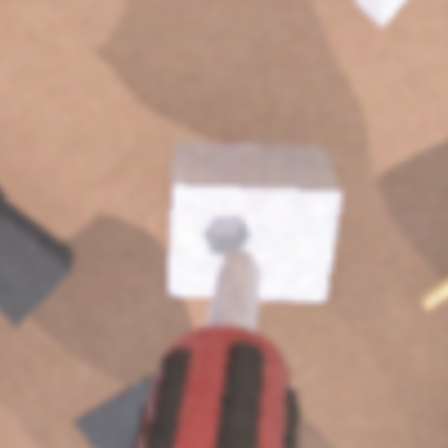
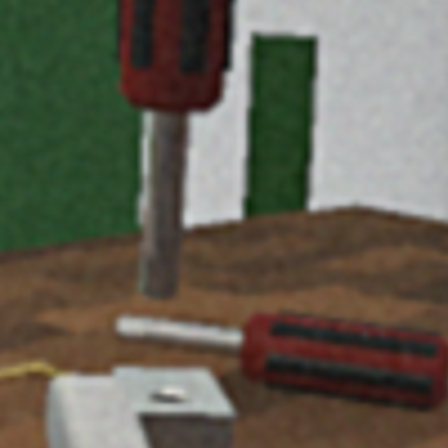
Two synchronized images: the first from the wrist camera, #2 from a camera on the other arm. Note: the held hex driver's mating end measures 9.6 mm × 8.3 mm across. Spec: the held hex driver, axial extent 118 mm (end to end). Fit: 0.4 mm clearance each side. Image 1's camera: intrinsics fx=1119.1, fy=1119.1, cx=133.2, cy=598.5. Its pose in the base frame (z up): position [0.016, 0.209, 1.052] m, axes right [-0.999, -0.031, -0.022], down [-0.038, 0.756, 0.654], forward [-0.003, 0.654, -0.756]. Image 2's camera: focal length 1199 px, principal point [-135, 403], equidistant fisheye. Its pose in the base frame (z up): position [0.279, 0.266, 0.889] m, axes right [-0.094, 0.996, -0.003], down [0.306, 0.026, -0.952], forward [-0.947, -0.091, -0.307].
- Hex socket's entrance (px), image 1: [226, 237]
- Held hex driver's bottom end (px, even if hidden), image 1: [239, 268]
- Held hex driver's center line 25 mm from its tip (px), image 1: [231, 323]
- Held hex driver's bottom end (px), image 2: [157, 295]
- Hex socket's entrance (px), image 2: [167, 396]
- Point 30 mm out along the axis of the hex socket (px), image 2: [175, 277]
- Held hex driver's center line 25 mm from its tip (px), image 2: [165, 195]
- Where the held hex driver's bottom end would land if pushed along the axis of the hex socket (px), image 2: [151, 394]
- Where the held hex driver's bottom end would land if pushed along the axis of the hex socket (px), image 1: [234, 220]
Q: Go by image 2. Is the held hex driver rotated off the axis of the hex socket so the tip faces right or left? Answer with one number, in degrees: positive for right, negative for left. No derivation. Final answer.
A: -1
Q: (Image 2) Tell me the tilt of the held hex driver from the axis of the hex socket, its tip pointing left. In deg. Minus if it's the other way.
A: 1
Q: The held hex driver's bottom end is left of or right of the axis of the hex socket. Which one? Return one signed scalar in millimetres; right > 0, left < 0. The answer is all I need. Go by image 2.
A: -4.1
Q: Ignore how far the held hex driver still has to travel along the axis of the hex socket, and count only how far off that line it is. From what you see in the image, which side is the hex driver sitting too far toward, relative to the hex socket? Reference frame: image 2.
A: The left
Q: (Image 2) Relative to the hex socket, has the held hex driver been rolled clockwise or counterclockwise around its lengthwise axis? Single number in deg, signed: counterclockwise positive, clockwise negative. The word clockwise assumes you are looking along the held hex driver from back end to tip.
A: 5
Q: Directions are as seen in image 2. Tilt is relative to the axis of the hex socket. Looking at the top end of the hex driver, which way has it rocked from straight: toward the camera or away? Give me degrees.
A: Toward the camera, 6°
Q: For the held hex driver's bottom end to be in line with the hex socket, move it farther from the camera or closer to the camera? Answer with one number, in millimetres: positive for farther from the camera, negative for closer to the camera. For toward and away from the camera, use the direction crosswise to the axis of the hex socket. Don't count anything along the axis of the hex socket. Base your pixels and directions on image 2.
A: -0.8
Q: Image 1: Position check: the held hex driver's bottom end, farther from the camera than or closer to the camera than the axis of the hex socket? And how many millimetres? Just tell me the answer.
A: 3.6 mm closer
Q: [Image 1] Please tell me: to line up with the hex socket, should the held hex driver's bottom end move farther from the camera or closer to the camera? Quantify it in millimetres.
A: 3.6 mm farther
